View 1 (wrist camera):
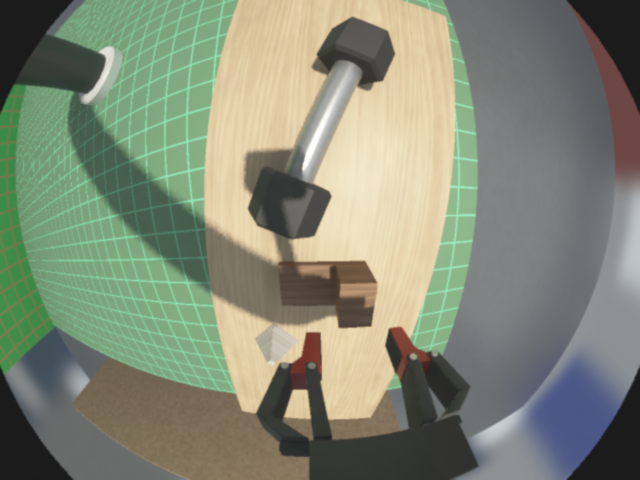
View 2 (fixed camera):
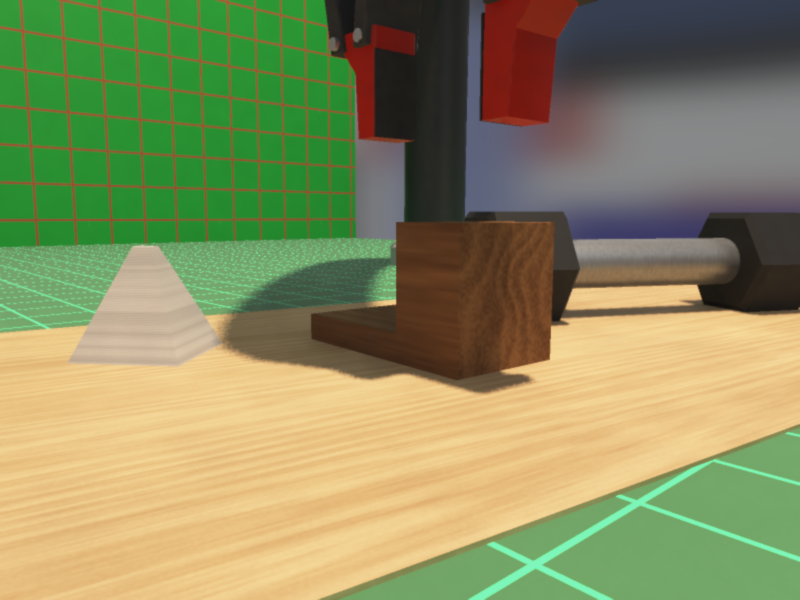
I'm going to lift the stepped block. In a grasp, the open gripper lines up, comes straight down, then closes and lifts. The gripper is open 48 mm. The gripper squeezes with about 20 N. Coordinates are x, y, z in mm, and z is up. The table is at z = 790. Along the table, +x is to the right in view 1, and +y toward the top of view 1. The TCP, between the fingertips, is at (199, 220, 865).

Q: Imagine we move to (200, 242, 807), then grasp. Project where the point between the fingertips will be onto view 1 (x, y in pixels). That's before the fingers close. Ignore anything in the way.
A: (347, 277)

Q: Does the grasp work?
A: Yes.

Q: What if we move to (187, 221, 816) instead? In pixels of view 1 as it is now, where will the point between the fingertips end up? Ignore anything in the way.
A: (333, 303)

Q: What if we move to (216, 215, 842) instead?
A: (369, 324)

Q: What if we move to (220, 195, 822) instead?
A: (367, 327)

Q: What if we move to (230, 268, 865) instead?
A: (407, 279)

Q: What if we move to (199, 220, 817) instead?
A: (346, 304)

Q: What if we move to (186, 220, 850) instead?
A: (335, 327)

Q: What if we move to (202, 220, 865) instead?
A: (358, 339)

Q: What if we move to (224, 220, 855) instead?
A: (385, 328)
